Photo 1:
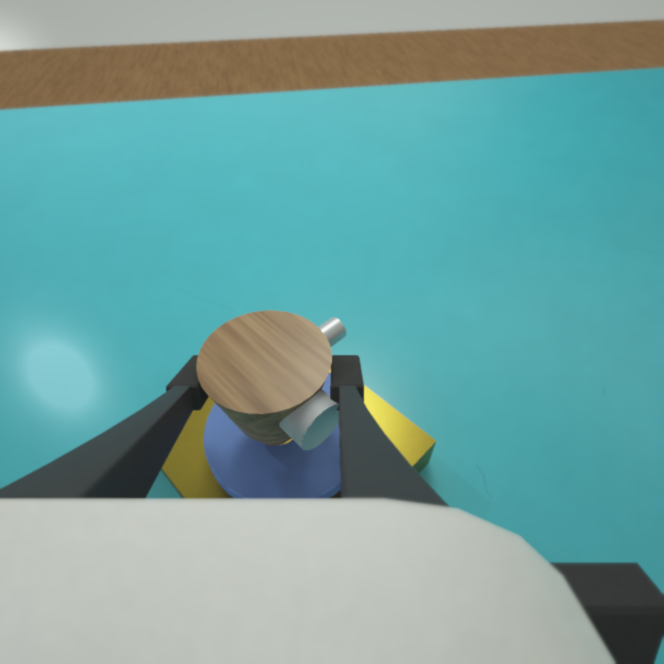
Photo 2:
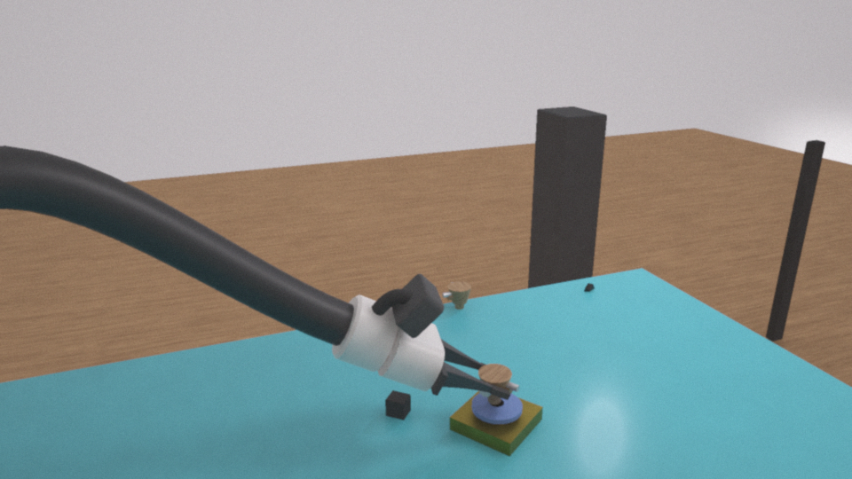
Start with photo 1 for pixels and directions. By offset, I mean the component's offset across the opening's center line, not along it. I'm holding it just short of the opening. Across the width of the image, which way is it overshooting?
To the left.
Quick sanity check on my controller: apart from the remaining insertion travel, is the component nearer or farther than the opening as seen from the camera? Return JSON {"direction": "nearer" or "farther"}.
{"direction": "nearer"}
